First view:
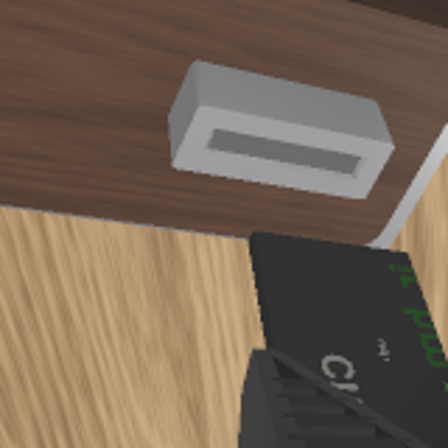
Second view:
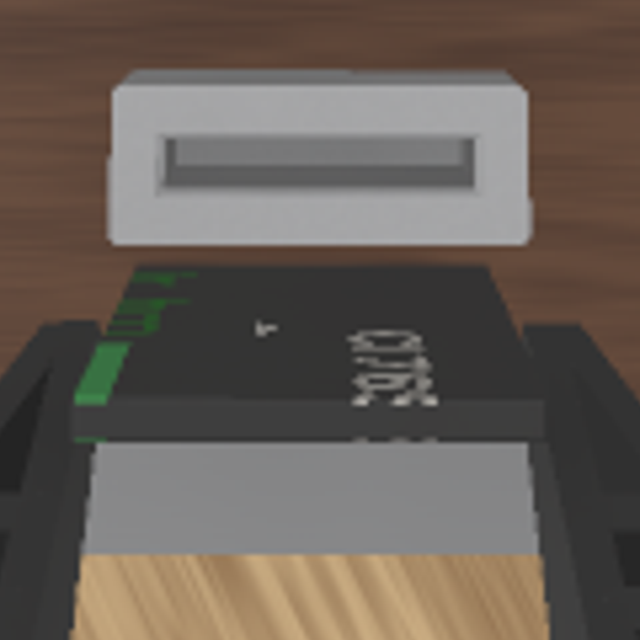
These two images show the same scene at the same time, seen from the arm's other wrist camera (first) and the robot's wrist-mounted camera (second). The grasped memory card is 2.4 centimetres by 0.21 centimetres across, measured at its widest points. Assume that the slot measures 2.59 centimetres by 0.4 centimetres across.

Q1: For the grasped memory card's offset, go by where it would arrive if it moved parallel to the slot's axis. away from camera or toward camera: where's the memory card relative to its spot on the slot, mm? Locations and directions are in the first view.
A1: toward camera, 3.0 mm
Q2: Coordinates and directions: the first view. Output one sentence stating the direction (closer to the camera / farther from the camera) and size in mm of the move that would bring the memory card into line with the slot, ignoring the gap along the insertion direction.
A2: Move it 3.0 mm farther from the camera.
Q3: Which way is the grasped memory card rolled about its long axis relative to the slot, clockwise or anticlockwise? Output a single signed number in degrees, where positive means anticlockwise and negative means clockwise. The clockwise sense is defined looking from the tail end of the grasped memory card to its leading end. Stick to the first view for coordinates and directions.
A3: 0
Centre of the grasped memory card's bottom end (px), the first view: (330, 246)
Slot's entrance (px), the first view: (287, 155)
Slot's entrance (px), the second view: (319, 164)
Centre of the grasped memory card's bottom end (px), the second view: (311, 278)
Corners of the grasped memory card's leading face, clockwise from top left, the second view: (138, 262), (485, 262), (485, 294), (137, 294)
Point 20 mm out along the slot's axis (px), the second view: (320, 209)
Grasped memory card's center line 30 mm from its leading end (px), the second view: (311, 409)
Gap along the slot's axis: 22.9 mm
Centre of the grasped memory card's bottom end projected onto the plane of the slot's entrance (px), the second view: (311, 215)
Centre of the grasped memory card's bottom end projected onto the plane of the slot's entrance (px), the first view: (300, 137)
